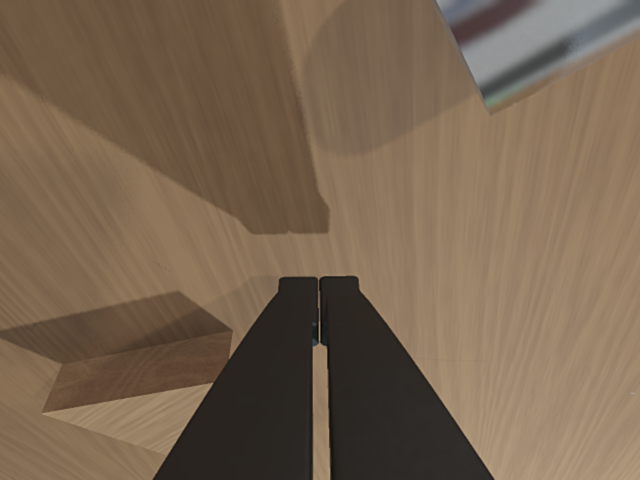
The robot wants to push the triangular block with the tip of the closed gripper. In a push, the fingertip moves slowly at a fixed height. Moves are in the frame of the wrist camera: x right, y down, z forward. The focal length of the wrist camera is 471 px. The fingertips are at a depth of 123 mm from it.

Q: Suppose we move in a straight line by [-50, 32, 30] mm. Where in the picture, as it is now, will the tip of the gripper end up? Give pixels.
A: [164, 377]

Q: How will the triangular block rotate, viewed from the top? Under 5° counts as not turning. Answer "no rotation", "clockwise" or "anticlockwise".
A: clockwise

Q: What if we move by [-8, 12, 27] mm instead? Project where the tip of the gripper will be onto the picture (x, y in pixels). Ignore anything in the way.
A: [295, 318]

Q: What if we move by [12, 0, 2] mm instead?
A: [363, 286]
